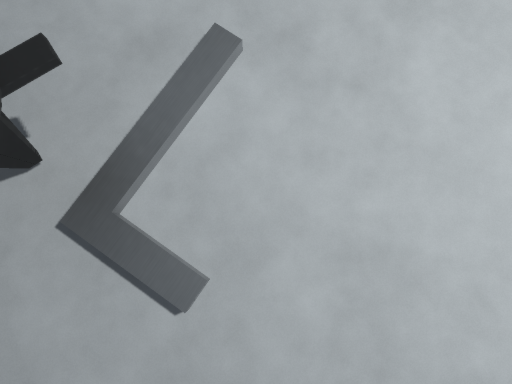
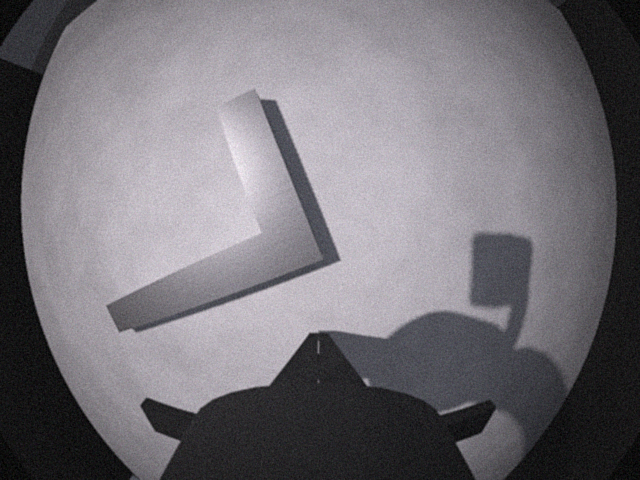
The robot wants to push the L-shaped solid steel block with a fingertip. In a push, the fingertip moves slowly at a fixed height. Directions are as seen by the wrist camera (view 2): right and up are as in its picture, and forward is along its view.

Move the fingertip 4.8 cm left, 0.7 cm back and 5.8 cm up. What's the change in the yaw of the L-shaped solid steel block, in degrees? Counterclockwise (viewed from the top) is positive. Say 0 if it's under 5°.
16

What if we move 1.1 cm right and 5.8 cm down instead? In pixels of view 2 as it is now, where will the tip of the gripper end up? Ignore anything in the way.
[334, 409]
